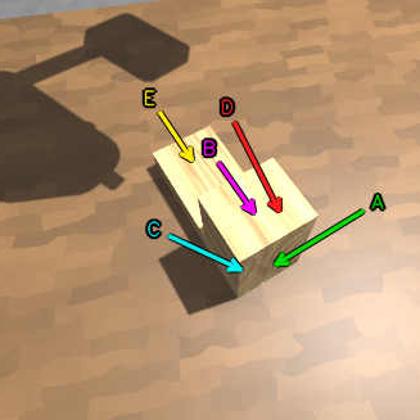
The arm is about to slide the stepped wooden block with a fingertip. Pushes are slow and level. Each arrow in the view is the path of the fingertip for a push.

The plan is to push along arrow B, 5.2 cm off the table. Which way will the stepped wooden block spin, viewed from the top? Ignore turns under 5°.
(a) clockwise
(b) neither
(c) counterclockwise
b
